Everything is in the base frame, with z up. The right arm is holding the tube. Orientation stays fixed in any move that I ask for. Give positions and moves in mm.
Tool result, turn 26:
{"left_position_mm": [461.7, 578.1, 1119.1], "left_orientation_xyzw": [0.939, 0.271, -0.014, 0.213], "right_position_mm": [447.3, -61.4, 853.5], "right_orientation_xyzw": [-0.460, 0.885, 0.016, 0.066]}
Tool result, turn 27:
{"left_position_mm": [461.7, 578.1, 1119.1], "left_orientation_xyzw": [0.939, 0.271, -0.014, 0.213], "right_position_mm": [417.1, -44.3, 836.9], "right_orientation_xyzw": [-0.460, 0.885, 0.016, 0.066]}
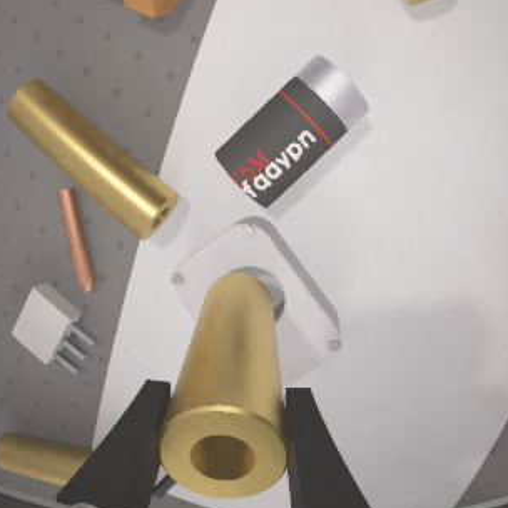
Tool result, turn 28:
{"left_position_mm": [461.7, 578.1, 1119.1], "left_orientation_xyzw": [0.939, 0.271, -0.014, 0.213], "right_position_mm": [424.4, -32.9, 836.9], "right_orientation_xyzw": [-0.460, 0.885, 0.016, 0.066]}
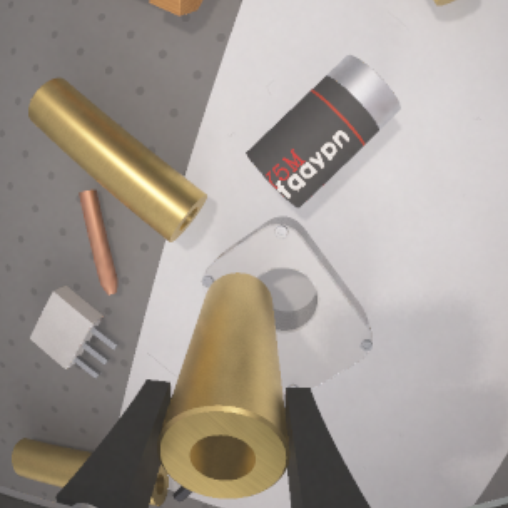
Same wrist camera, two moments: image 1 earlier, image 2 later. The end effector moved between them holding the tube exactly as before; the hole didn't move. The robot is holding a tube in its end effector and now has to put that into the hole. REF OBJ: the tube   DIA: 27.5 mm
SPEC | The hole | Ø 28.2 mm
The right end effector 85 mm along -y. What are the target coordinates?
[424.4, -117.9, 836.9]
